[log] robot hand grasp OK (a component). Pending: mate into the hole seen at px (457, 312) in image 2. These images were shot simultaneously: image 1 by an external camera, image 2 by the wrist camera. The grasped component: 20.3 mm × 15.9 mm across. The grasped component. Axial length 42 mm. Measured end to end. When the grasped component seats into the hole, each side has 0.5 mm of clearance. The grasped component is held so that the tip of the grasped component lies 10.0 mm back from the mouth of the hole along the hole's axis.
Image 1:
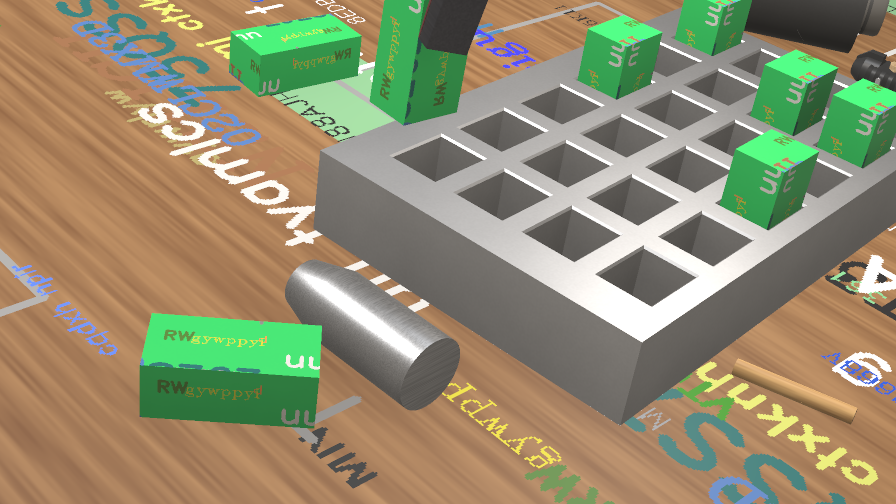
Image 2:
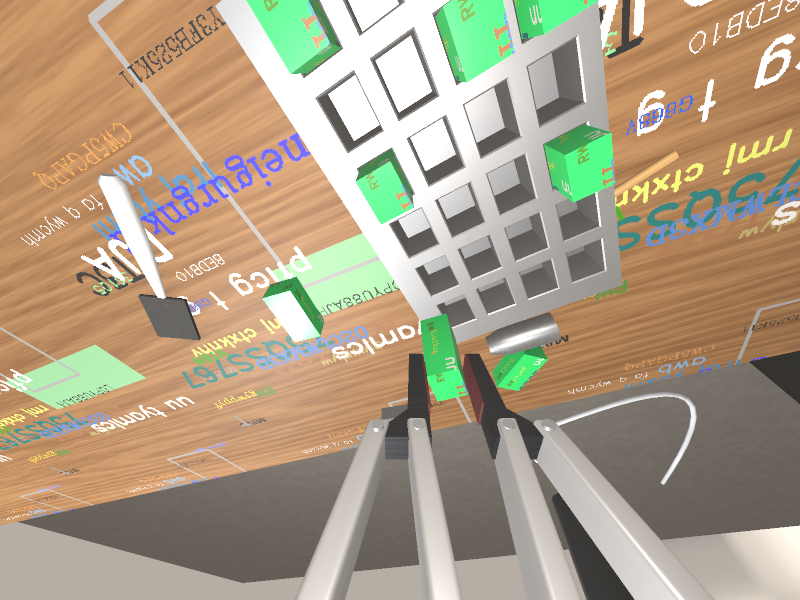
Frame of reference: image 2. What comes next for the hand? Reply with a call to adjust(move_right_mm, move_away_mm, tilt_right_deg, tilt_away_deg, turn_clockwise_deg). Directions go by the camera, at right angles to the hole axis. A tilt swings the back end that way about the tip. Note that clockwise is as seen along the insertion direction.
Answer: adjust(13.2, -1.6, -1, 2, -7)

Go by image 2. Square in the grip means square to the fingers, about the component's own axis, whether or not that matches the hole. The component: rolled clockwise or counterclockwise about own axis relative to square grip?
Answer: counterclockwise

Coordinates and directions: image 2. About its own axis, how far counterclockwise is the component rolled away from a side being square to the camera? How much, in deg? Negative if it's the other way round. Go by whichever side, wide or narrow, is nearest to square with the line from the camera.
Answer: 9.2

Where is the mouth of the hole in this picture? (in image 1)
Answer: x=438, y=156

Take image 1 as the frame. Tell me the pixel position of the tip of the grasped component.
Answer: x=413, y=106

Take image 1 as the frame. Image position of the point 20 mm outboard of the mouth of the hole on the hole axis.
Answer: x=447, y=95

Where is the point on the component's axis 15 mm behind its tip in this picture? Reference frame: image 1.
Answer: x=421, y=60

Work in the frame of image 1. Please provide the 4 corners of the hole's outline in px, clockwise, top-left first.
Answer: x=392, y=155, x=441, y=134, x=484, y=158, x=435, y=180

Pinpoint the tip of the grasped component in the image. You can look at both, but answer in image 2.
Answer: x=438, y=329

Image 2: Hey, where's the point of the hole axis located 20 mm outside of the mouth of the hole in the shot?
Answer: x=462, y=335

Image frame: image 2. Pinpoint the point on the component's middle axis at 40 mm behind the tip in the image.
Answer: x=447, y=383

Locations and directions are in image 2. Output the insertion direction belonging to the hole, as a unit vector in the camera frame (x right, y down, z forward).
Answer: [0.00, -0.62, 0.78]

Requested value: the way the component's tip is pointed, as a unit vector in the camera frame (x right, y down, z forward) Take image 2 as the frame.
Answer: [0.00, -0.59, 0.81]

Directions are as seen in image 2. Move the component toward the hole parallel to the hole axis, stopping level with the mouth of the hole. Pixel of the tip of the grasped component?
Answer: x=436, y=318

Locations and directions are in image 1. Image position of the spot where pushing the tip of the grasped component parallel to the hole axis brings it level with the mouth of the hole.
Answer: x=409, y=137

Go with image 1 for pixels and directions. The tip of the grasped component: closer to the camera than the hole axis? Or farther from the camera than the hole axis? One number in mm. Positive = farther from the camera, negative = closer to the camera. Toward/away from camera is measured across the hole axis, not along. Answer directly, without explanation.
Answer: 10

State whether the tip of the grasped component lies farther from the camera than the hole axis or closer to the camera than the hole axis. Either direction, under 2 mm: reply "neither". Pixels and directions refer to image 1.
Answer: farther
